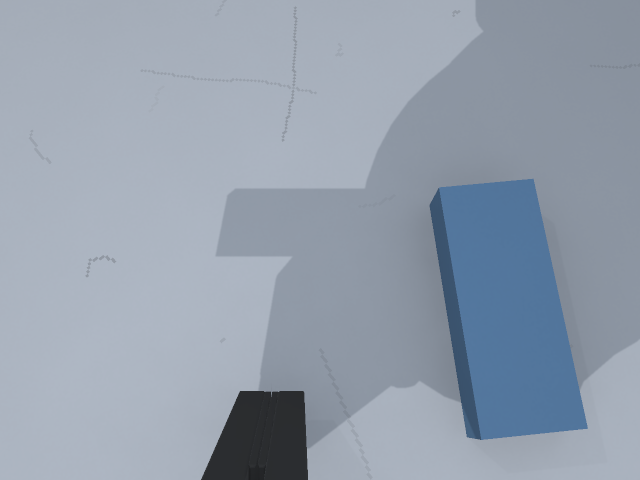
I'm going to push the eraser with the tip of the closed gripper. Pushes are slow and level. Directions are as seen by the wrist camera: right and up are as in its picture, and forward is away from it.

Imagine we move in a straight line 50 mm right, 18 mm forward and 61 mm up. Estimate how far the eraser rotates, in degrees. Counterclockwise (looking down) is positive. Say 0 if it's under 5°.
-27

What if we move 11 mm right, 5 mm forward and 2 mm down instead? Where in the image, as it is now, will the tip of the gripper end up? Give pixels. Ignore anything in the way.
[321, 428]
